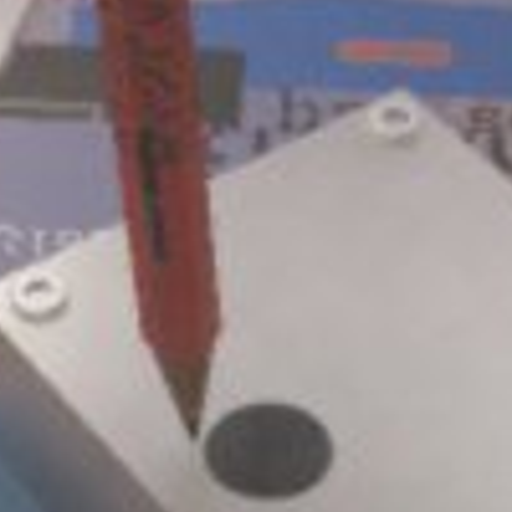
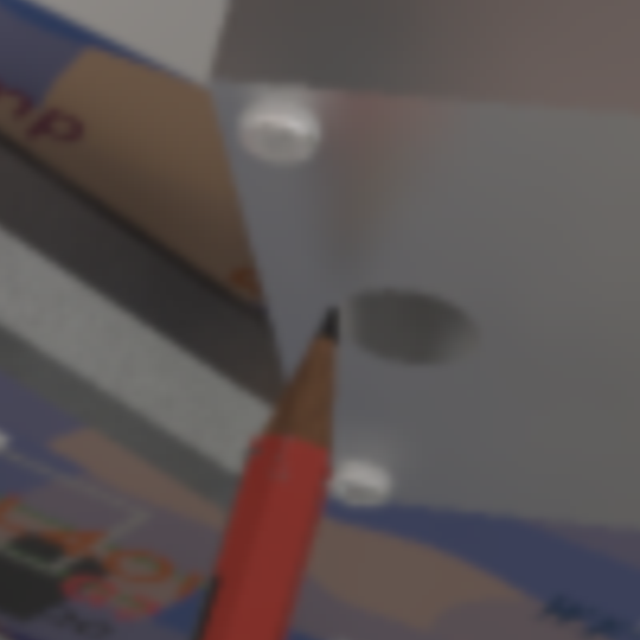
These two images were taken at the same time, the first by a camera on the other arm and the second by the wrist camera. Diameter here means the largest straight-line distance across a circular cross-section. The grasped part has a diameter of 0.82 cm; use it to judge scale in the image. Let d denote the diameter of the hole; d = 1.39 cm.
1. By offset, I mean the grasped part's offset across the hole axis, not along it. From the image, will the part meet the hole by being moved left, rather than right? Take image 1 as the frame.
No
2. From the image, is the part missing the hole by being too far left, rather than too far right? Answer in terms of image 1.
Yes
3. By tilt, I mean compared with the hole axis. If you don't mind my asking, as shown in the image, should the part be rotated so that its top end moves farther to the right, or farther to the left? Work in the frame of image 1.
Its top end should move 3° farther to the right.
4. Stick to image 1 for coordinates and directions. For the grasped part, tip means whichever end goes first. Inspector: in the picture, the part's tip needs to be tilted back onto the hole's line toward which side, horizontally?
Left
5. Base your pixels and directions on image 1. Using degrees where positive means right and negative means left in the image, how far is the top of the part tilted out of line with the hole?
-3°
